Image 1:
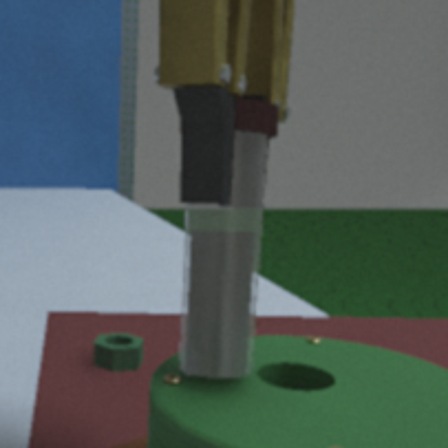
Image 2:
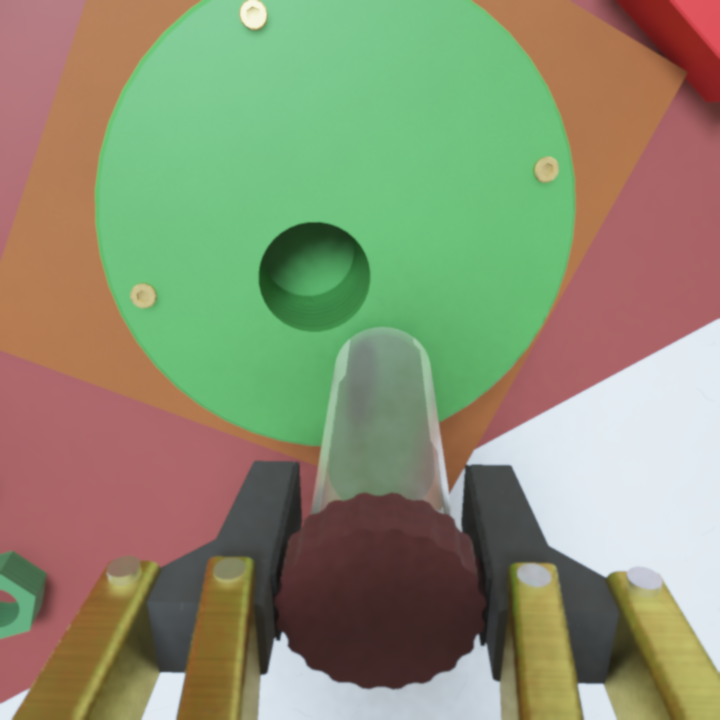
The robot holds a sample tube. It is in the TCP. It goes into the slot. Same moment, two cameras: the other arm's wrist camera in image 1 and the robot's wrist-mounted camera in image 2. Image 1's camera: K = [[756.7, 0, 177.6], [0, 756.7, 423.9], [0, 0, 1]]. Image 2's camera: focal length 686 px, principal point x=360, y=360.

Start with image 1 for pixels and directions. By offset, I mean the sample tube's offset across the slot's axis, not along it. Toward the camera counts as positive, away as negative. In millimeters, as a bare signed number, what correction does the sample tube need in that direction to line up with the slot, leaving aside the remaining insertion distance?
-11

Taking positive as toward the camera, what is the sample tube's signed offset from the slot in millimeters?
+11 mm

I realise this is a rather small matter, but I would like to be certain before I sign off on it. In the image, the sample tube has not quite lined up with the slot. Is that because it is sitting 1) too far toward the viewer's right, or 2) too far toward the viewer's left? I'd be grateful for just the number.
2

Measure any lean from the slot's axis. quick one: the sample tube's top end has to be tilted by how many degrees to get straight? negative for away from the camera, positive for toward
+10°

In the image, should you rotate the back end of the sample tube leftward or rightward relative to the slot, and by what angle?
Rightward, 2°
